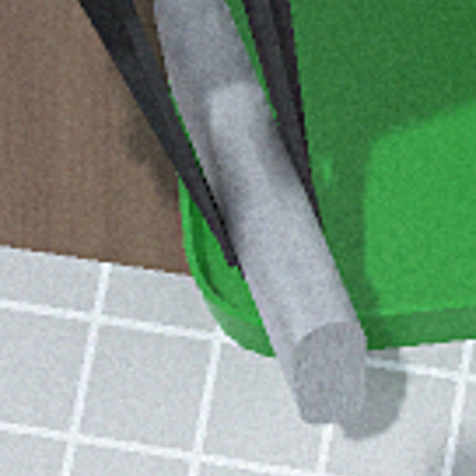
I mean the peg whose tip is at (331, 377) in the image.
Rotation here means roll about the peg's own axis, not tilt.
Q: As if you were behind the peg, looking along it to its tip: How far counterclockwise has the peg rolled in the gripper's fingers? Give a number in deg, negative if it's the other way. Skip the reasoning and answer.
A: +8
